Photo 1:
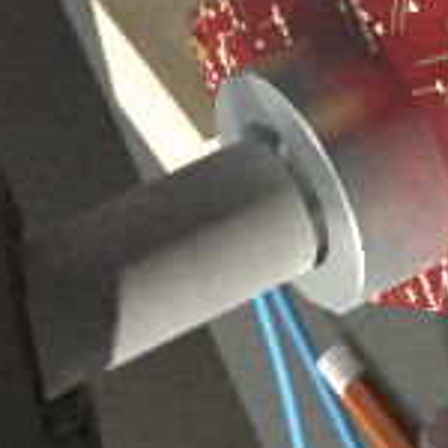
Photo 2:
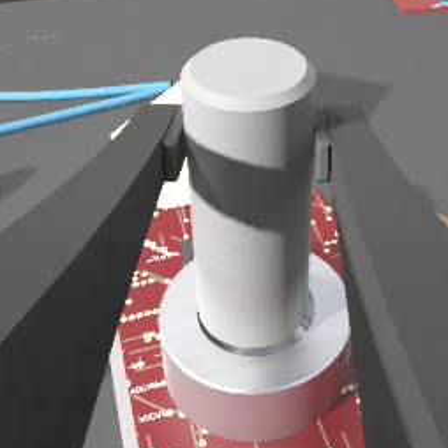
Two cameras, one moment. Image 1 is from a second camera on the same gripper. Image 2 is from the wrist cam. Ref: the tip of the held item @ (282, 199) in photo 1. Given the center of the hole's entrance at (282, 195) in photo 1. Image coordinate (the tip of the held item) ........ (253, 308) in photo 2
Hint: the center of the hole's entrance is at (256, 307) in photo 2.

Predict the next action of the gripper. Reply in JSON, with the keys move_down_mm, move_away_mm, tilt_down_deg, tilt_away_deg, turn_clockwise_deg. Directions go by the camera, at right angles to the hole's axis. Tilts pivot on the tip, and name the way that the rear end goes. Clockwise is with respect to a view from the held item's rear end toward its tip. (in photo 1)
{"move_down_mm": -0.5, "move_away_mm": 0.1, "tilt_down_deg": 0, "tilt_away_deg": 0, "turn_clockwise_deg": 0}
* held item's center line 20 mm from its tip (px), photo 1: (146, 266)
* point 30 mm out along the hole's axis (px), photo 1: (76, 297)
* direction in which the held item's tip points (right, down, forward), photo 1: [0.89, -0.44, 0.12]
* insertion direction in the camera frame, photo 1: [0.89, -0.44, 0.13]
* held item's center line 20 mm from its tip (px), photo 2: (251, 222)
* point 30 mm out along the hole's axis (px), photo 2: (253, 174)
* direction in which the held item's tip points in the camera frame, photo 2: [-0.02, 0.85, 0.53]
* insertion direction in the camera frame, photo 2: [-0.02, 0.84, 0.54]
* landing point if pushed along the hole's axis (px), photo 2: (253, 308)
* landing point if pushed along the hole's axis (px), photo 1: (284, 198)
